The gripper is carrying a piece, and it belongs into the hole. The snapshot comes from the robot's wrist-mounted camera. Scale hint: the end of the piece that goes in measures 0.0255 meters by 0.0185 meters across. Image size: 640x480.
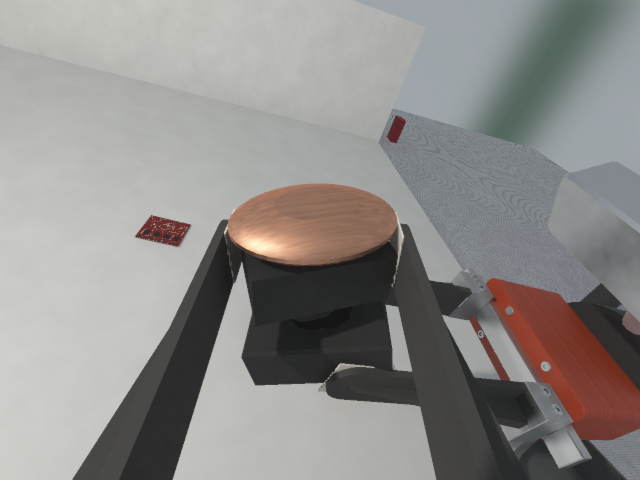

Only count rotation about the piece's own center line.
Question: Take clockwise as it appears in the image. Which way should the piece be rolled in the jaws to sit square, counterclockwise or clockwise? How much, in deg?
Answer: 19° clockwise
